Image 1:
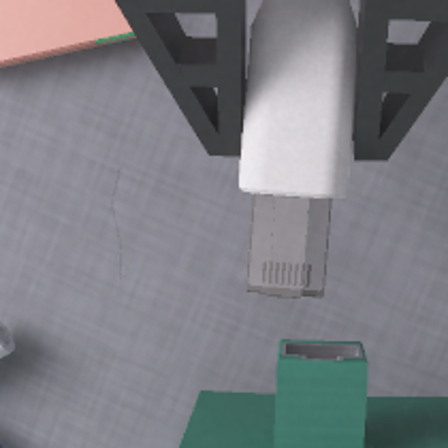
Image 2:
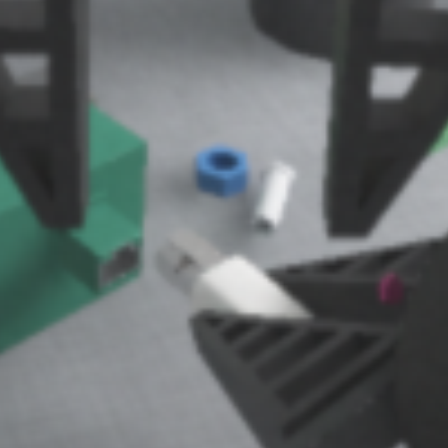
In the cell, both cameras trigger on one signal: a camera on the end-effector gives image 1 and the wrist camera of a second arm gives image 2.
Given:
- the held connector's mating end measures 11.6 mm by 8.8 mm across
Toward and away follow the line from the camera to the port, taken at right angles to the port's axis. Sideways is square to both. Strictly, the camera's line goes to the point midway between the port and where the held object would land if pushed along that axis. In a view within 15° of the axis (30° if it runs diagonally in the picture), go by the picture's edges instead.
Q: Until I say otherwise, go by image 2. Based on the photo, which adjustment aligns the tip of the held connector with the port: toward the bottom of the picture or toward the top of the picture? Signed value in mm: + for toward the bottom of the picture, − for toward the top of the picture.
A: 10.8

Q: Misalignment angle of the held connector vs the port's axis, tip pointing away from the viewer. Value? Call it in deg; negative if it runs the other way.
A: 1

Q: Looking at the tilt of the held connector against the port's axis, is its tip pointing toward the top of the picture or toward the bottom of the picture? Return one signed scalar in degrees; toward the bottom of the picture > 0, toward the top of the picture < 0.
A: -3

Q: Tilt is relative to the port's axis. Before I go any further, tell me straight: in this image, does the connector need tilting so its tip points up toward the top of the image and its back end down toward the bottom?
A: No
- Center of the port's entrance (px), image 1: (321, 350)
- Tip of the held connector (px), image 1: (285, 291)
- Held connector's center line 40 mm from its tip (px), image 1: (305, 29)
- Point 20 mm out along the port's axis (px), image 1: (326, 231)
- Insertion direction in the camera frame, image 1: [-0.03, 1.00, -0.01]
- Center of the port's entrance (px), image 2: (121, 265)
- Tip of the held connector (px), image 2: (173, 249)
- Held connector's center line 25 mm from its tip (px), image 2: (243, 308)
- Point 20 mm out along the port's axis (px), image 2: (175, 307)
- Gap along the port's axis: 11.6 mm
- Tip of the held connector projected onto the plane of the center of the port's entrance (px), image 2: (141, 225)
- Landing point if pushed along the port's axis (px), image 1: (282, 364)
